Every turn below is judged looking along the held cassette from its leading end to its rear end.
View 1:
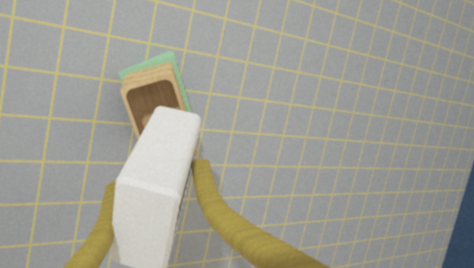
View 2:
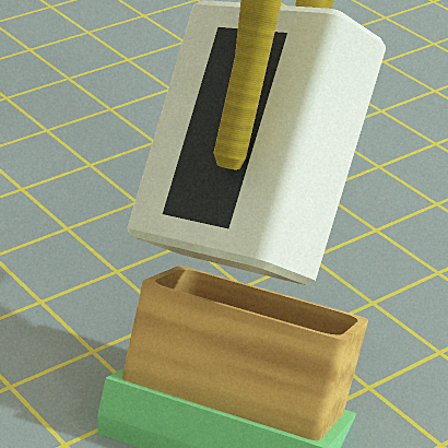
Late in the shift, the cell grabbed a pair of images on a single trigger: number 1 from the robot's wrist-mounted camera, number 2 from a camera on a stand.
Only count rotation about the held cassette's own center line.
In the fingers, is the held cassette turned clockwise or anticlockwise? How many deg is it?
25° anticlockwise

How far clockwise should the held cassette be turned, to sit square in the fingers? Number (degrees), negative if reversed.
+25
